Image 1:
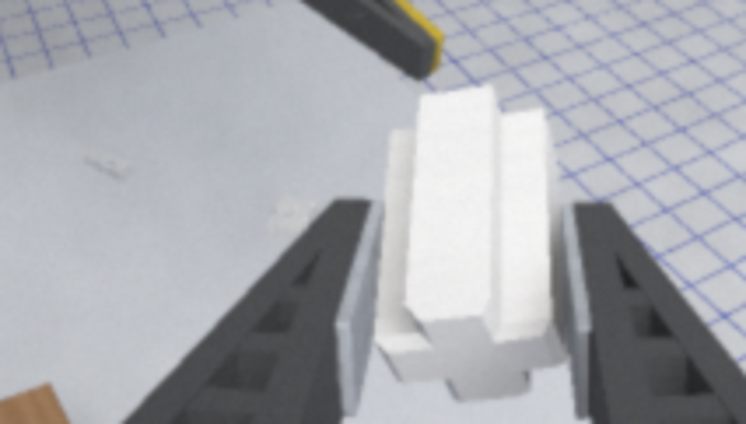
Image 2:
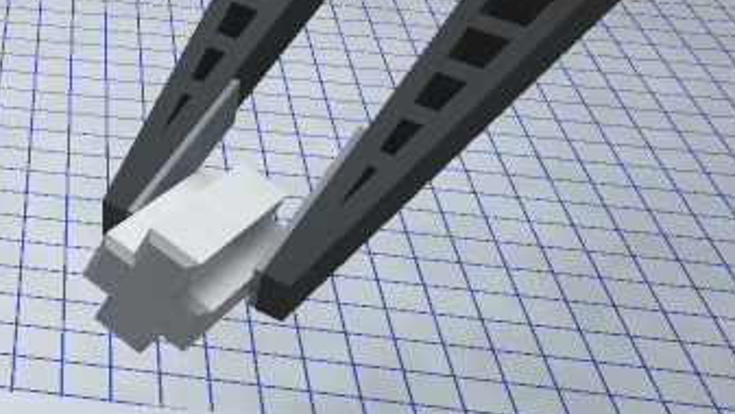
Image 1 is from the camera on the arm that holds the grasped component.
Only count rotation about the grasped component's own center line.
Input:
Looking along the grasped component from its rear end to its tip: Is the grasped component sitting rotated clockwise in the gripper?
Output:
no
